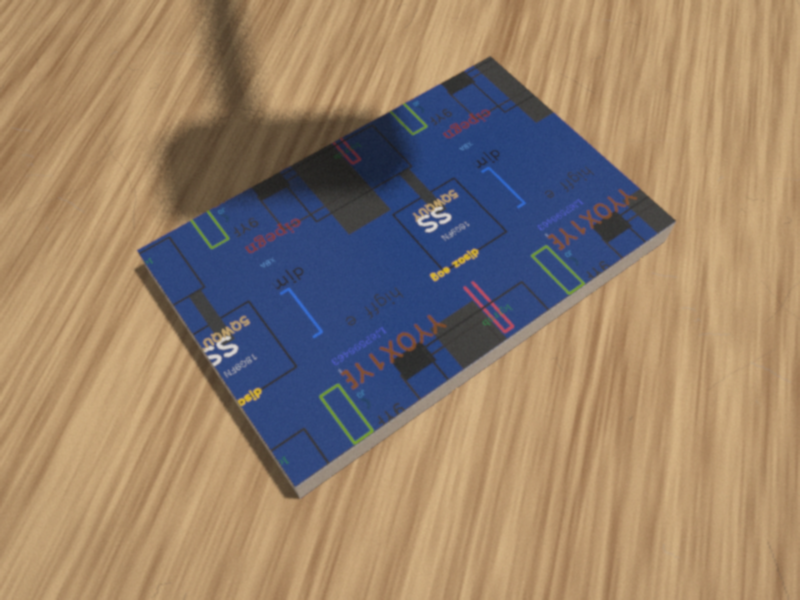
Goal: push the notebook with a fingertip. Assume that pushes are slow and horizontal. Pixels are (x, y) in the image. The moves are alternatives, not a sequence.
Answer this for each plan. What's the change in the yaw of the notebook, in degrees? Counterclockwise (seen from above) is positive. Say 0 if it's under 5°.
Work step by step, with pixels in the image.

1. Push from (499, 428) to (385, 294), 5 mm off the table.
Center of mass: (408, 246)
Looking along the push, its line passes 16 mm left of the center of mass.
Pushing on the left turns it clockwise.
Answer: -19

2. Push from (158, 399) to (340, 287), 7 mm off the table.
Center of mass: (408, 246)
The line of the push goes through the center of mass.
That leaves almost no lever to turn it.
Answer: 0
